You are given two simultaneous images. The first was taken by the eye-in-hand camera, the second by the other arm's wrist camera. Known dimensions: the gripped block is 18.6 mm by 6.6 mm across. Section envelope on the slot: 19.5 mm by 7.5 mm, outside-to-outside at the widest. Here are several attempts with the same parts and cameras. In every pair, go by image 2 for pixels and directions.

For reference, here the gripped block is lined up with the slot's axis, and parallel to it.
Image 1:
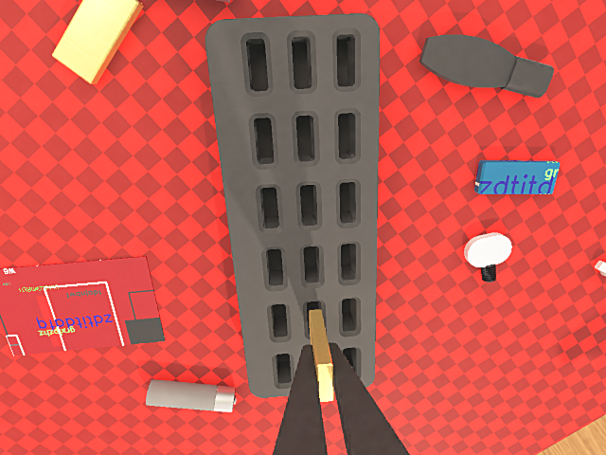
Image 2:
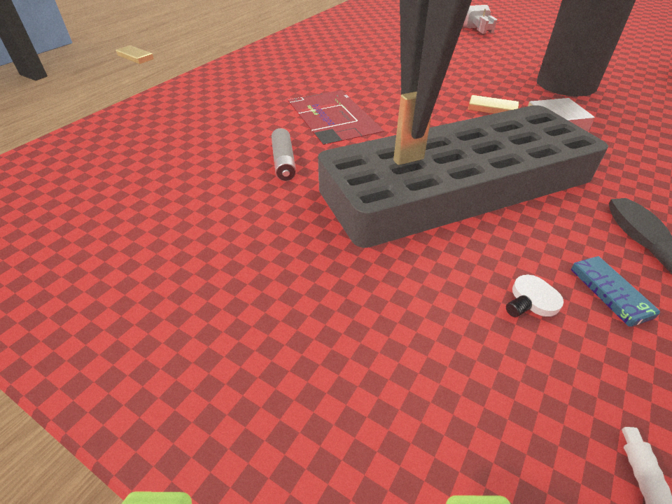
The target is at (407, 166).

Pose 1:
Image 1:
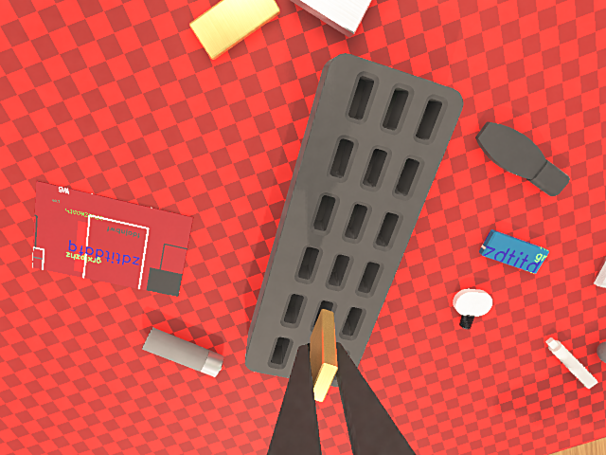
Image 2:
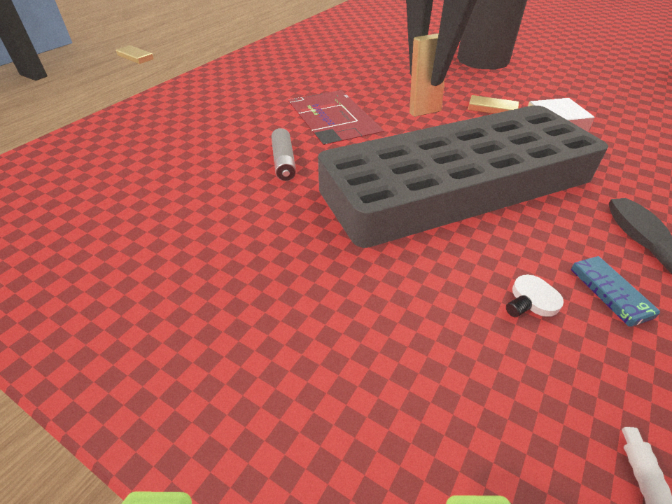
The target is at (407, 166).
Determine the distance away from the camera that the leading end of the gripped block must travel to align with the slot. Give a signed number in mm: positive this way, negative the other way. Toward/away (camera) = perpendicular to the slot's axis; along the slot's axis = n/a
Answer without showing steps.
-14
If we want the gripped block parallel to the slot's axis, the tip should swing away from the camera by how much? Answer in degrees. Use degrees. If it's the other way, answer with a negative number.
4

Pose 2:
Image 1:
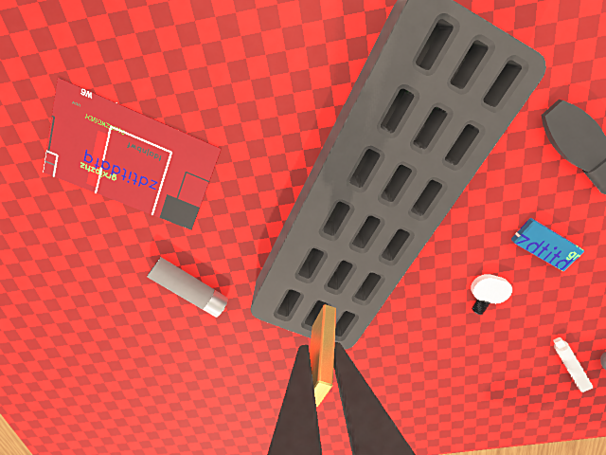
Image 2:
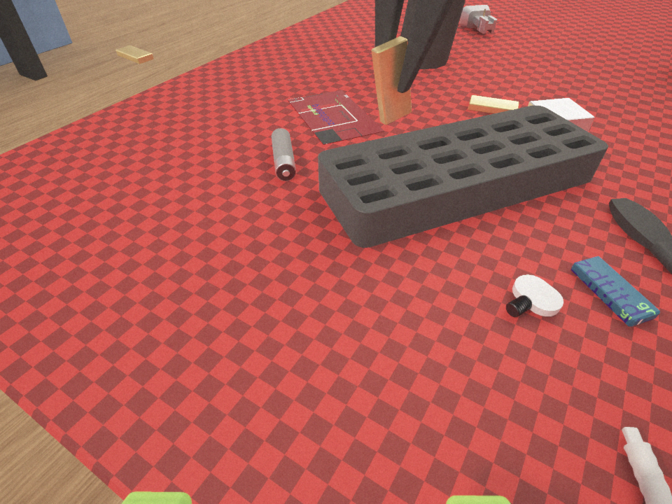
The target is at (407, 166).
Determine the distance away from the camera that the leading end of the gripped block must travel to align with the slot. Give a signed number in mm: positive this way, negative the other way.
-3
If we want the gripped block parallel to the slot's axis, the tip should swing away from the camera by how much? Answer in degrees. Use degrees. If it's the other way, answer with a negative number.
-5

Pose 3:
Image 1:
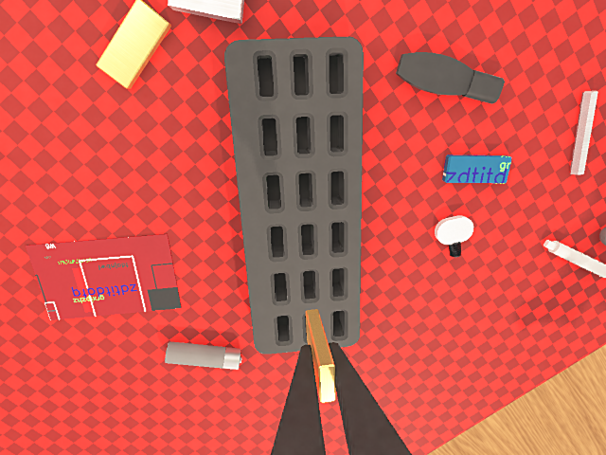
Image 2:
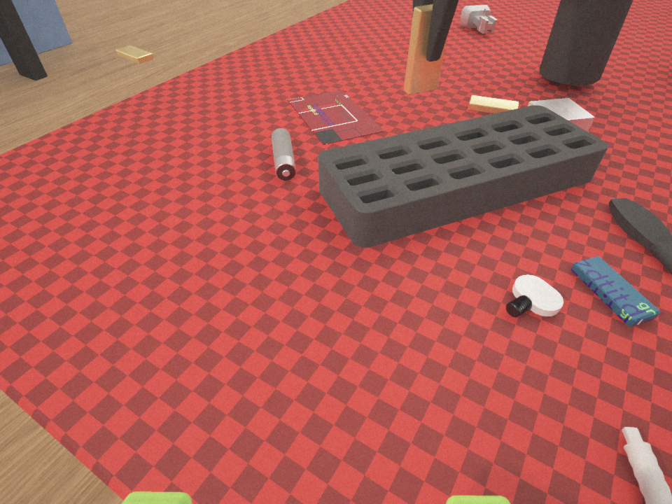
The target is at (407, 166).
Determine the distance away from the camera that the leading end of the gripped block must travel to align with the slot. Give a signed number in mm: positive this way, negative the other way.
-5
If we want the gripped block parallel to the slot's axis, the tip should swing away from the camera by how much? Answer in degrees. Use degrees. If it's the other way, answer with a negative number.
-2

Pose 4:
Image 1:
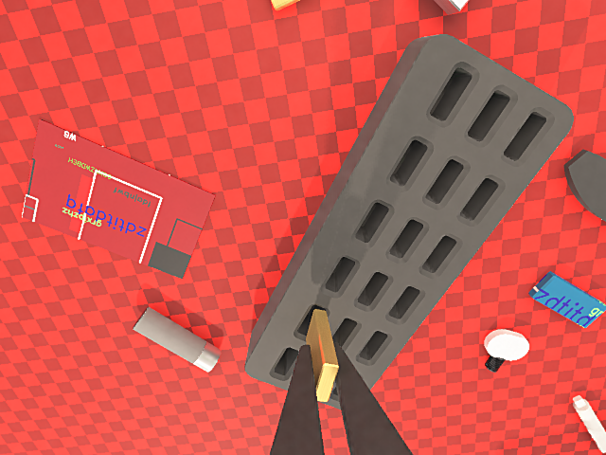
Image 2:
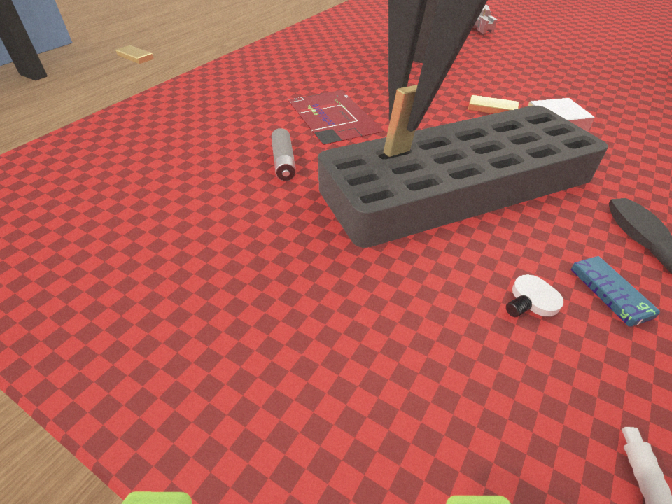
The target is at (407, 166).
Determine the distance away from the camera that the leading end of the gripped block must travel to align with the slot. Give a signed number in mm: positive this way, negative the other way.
-14
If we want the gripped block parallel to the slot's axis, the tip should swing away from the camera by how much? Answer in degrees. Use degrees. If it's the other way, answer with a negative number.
2

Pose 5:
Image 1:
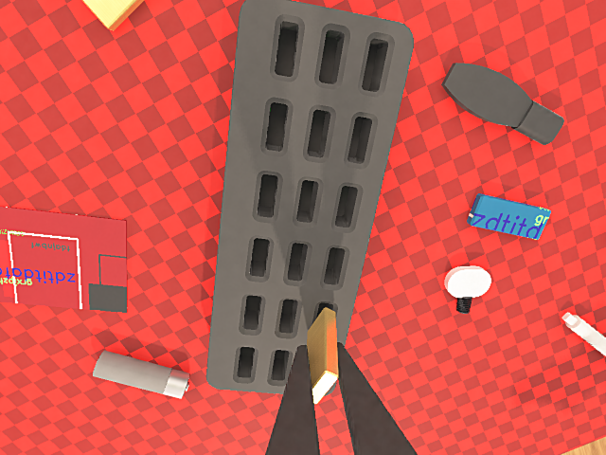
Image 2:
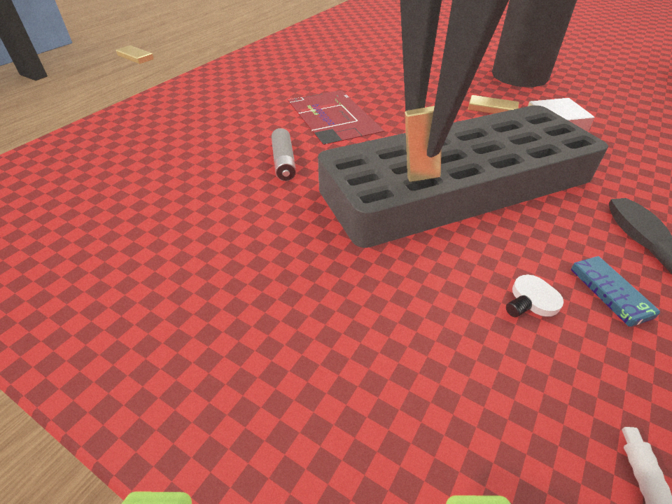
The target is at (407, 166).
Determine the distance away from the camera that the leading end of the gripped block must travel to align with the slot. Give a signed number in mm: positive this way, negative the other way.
13
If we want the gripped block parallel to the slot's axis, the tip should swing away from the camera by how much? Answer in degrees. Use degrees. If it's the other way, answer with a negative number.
0
